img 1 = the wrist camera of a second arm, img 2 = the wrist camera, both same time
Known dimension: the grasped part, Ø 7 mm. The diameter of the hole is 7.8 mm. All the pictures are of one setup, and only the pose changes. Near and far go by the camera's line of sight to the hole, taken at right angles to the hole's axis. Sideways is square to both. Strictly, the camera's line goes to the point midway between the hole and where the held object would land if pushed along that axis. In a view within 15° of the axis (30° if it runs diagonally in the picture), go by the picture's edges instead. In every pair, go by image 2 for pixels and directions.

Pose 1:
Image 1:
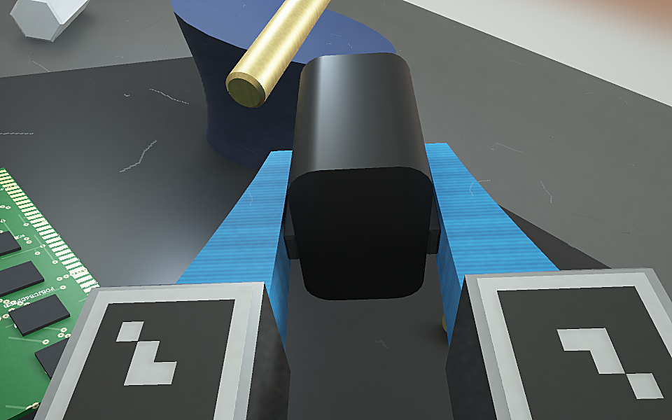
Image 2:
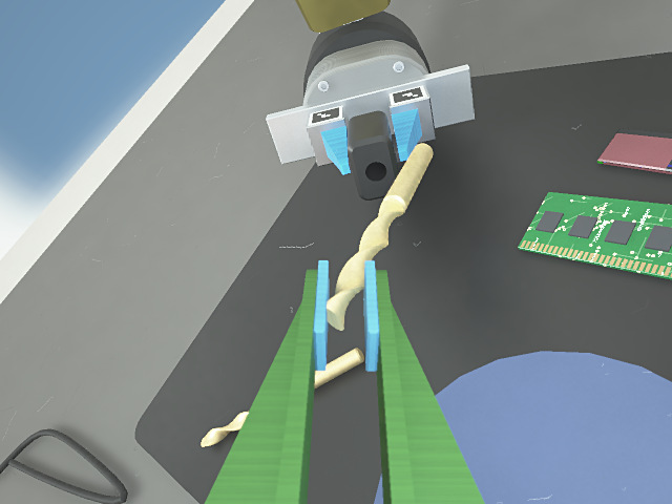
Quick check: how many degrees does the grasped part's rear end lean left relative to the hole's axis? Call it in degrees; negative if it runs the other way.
18.3
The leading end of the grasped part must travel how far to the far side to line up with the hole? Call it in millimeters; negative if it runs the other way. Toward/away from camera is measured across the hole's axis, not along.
4.9
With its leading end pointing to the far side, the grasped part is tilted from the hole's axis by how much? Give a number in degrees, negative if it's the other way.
4.8
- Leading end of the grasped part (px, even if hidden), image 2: (423, 152)
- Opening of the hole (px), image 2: (376, 171)
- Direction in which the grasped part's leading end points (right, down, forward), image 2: [0.33, -0.55, 0.77]
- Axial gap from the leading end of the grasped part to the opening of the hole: 2.8 mm

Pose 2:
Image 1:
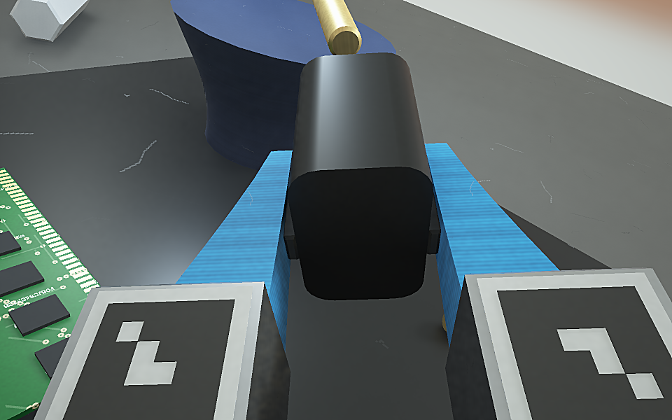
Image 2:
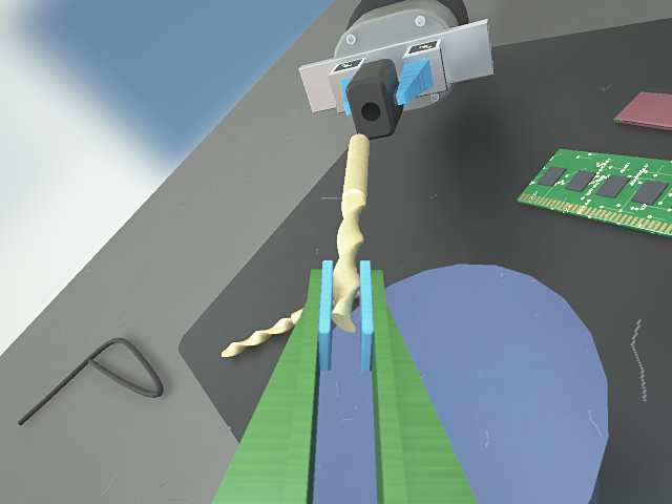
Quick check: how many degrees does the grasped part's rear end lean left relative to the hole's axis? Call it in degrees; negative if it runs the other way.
-8.8
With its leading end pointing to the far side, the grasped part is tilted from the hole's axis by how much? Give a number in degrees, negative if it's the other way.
4.5
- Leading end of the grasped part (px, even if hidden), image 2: (359, 142)
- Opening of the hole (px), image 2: (370, 111)
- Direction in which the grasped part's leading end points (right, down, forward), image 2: [0.06, -0.60, 0.80]
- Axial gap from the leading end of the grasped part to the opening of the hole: 28.4 mm

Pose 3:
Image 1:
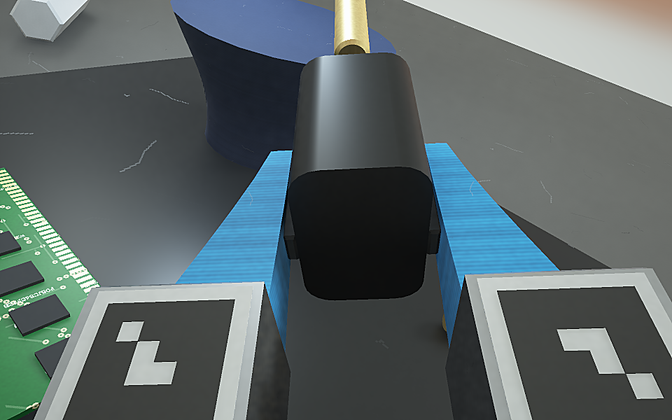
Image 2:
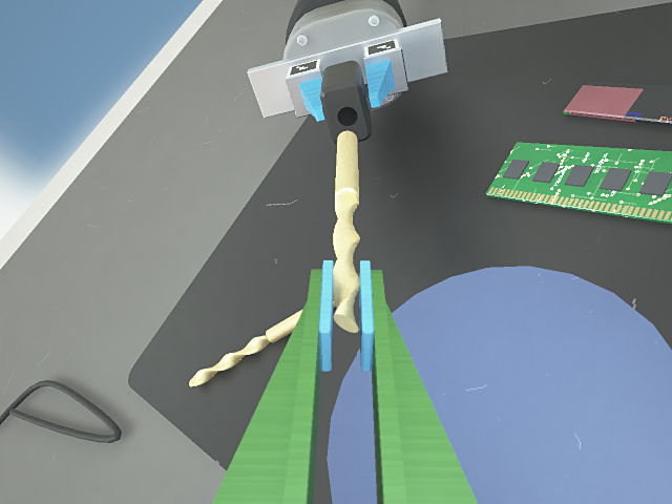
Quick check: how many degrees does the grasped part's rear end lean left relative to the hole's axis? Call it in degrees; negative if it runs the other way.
0.0
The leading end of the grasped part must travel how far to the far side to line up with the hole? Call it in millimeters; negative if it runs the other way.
0.0
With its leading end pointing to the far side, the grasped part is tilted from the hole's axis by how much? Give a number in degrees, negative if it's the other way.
0.0
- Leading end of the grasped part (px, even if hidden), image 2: (347, 139)
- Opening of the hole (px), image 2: (347, 116)
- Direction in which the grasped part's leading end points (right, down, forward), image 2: [0.01, -0.61, 0.79]
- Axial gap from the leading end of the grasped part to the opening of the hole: 20.8 mm

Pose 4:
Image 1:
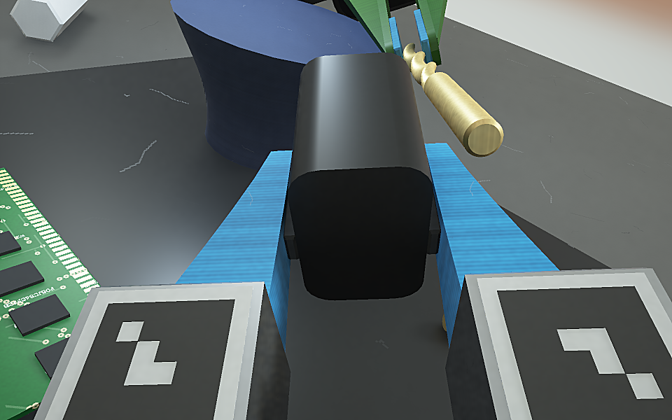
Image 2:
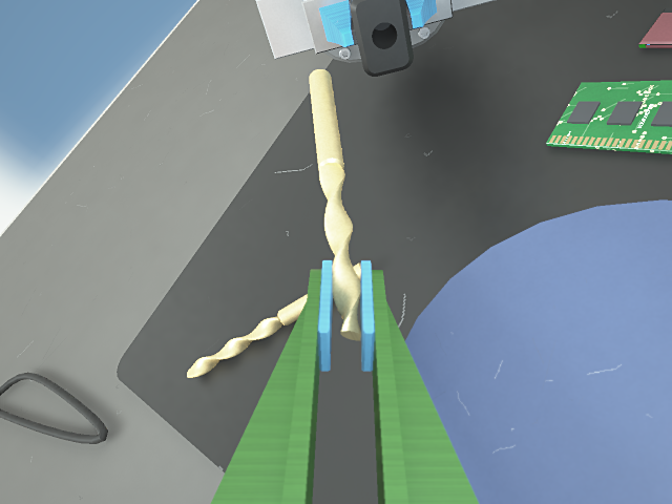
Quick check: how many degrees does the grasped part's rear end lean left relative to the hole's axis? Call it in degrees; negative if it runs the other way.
-6.1
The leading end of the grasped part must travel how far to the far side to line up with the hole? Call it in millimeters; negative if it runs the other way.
-11.5
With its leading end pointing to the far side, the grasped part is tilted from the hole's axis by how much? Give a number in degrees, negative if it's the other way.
-17.5
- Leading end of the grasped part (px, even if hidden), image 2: (319, 77)
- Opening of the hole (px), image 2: (384, 35)
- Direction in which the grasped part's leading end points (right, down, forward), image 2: [-0.10, -0.82, 0.56]
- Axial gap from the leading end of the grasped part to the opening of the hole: 2.0 mm

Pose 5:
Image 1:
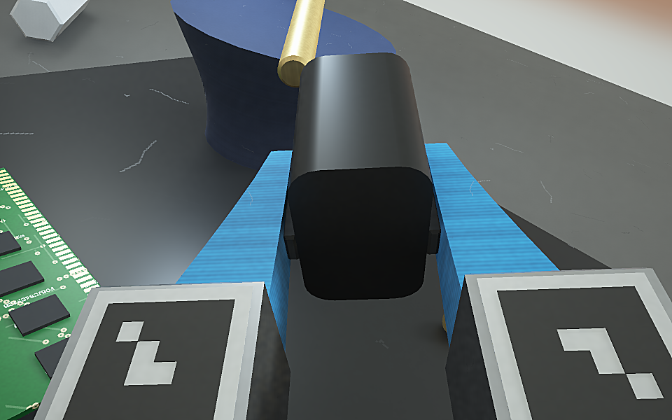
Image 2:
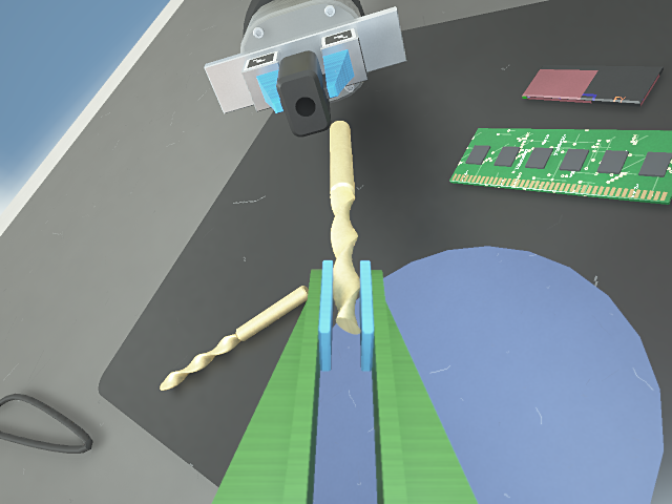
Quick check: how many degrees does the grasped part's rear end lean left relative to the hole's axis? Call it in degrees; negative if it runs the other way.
1.6
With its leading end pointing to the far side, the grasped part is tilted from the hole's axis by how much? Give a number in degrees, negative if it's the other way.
-2.9
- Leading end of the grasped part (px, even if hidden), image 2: (339, 129)
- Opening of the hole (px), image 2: (305, 106)
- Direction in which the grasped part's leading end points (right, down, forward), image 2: [-0.02, -0.65, 0.76]
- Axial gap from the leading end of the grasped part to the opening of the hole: 21.6 mm

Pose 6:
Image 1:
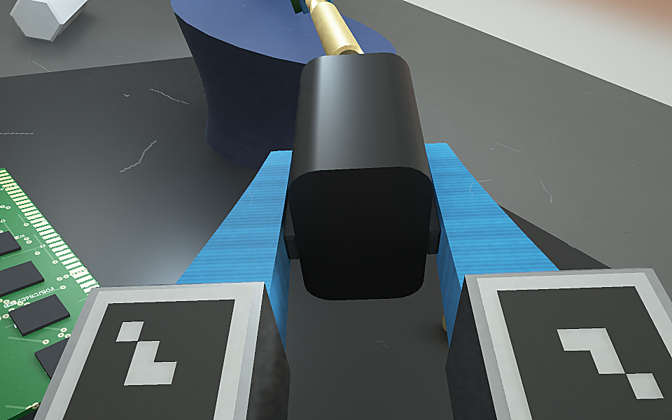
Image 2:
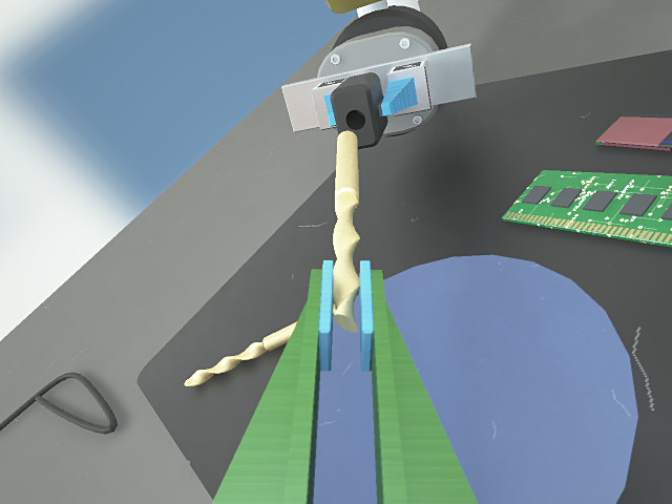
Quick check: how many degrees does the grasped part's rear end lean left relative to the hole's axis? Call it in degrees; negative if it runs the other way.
-11.0
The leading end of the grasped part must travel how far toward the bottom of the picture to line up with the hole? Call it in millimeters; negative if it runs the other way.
-1.4
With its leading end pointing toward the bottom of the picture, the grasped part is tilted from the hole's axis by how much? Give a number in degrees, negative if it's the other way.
-7.8
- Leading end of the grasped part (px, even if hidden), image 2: (347, 139)
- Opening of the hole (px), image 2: (355, 120)
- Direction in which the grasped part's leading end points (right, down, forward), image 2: [0.01, -0.61, 0.79]
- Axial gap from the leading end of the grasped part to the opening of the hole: 21.4 mm
